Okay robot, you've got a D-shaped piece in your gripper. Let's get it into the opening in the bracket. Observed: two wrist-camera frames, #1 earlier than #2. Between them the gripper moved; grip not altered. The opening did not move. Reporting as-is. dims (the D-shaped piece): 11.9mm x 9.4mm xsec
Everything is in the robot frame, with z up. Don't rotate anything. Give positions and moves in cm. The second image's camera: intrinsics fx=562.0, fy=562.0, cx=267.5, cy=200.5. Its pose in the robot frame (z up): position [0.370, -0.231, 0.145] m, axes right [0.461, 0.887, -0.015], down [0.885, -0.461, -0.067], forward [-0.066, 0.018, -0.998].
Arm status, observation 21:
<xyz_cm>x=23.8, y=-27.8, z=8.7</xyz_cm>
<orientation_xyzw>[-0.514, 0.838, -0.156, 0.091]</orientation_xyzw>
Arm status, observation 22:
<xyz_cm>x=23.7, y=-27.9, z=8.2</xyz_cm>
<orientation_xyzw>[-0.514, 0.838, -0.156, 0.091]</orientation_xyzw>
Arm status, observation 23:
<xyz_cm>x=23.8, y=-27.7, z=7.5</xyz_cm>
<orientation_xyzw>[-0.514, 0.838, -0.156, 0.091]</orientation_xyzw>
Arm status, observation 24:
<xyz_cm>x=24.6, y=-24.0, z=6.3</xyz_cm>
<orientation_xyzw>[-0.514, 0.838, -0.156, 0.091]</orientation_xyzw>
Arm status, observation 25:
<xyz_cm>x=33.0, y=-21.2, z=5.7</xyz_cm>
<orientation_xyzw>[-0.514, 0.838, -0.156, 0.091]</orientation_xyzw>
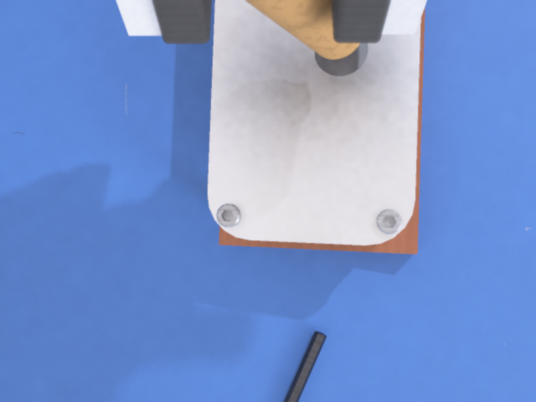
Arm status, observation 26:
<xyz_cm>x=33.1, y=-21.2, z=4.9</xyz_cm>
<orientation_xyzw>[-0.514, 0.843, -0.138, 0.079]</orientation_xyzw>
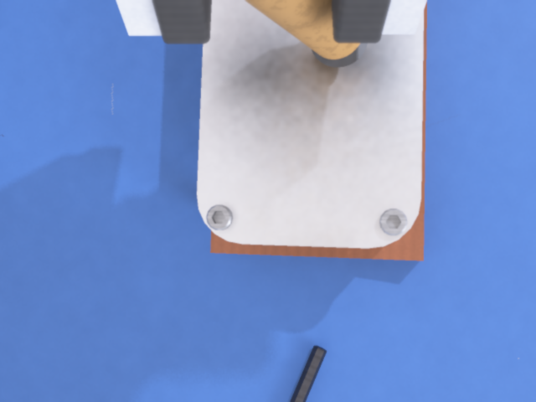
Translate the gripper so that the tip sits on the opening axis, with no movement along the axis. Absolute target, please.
x=33.1, y=-21.2, z=4.9
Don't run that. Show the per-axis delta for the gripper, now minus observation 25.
x=0.1, y=0.0, z=-0.8
